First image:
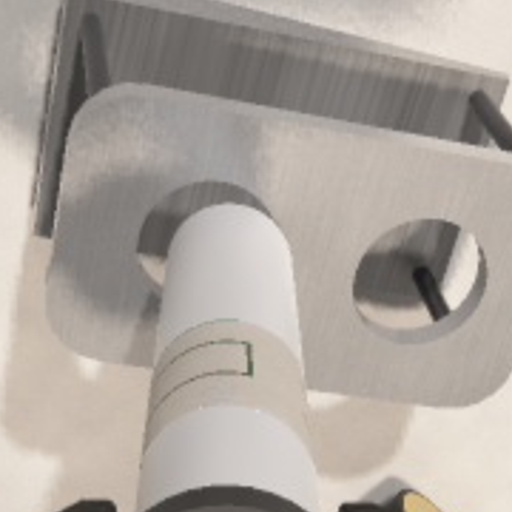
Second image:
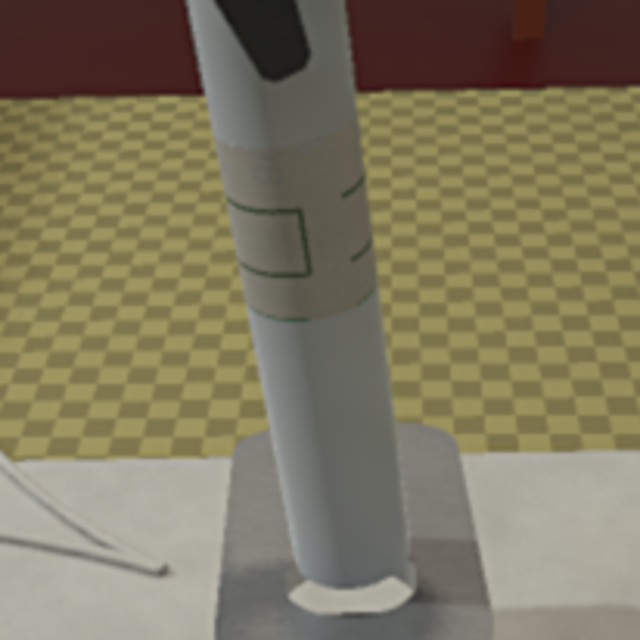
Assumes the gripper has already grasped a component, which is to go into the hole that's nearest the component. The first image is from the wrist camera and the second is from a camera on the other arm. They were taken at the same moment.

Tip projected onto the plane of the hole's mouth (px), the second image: (353, 568)
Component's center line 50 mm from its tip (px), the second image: (321, 352)
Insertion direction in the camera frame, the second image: [0.04, 0.86, 0.50]
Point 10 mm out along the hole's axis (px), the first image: (213, 271)

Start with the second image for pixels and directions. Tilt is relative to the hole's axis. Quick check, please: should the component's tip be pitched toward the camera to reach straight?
Yes

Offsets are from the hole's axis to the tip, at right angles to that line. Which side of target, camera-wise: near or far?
Far.
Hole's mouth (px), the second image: (350, 578)
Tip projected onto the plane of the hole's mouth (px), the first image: (227, 256)
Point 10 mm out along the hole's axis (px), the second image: (349, 537)
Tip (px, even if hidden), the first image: (229, 263)
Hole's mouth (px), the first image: (208, 249)
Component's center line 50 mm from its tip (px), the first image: (228, 359)
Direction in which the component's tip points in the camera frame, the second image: [0.13, 0.78, 0.62]

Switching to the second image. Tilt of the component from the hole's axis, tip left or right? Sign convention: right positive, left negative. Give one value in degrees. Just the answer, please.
+5

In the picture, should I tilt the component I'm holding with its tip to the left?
Yes
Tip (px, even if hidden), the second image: (353, 554)
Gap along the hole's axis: 3.5 mm

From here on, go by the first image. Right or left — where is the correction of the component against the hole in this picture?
Left

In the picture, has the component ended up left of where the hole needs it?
No
